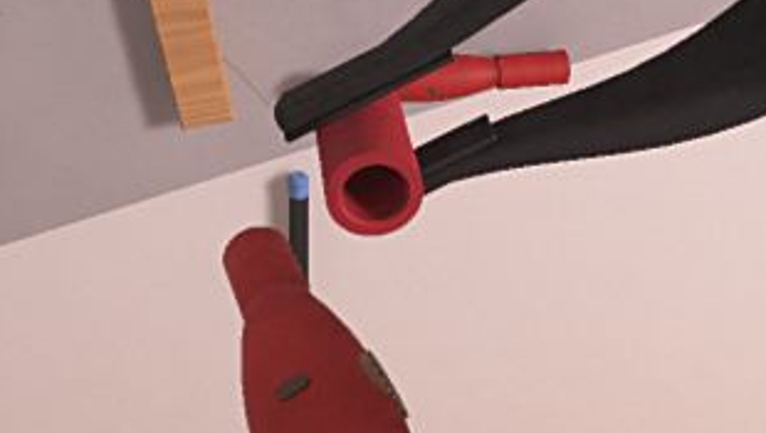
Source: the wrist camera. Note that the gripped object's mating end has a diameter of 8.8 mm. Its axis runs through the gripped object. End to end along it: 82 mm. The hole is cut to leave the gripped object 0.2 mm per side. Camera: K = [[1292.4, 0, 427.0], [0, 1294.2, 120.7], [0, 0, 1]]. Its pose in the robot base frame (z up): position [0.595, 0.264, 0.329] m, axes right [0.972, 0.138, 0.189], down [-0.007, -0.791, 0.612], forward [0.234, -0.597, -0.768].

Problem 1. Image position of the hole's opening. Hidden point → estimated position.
(374, 195)
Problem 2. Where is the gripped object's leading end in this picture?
(255, 253)
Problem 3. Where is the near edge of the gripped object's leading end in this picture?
(251, 226)
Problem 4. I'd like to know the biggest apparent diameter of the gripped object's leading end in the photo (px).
65 px
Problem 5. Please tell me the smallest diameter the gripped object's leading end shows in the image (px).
52 px
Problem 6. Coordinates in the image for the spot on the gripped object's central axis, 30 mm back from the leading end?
(315, 401)
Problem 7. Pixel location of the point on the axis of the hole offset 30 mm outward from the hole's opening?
(402, 327)
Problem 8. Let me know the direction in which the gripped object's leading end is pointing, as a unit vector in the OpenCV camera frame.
[-0.33, -0.45, 0.83]
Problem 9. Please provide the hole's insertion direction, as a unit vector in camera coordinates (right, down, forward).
[-0.15, -0.47, 0.87]
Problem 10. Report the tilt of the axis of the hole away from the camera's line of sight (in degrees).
32 degrees
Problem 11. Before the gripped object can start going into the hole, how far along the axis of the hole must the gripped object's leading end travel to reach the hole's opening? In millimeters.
12 mm
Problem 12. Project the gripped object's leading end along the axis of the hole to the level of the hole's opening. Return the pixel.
(252, 203)
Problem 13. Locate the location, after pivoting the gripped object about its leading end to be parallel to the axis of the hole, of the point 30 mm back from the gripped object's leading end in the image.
(264, 409)
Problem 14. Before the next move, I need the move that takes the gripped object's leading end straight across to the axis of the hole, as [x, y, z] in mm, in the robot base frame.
[16.6, 1.8, 0.8]
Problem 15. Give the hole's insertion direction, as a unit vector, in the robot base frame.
[0.06, -0.16, -0.98]
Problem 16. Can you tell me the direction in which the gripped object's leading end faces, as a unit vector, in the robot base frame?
[-0.12, -0.18, -0.98]
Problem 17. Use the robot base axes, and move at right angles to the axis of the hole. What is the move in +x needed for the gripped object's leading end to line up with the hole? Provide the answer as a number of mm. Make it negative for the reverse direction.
17
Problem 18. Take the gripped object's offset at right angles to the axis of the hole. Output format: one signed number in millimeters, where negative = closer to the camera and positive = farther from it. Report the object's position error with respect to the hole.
-1
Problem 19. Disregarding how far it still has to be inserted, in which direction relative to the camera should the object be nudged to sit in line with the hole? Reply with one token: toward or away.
away
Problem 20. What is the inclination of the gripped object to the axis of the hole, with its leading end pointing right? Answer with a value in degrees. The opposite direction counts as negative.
-11
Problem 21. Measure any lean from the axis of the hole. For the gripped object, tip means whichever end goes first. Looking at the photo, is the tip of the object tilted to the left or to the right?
To the left.
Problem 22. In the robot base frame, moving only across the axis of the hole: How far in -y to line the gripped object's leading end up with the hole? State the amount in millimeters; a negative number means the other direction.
-2
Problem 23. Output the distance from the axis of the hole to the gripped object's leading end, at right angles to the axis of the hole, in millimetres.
17 mm
